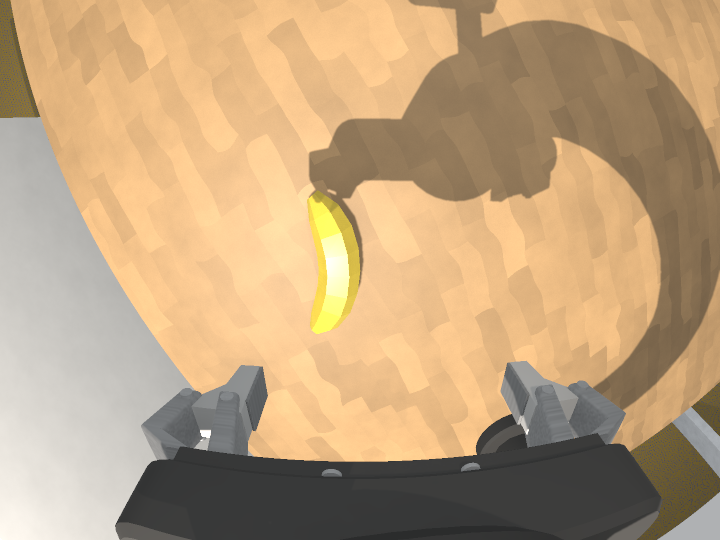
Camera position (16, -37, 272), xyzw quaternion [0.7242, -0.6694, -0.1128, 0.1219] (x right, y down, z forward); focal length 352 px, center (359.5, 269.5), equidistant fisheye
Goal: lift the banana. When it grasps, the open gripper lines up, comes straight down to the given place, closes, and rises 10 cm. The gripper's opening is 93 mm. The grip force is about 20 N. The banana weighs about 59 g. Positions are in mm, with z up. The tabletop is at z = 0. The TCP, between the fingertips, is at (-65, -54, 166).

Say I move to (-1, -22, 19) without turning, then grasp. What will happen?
The fingers miss it, and close on air.
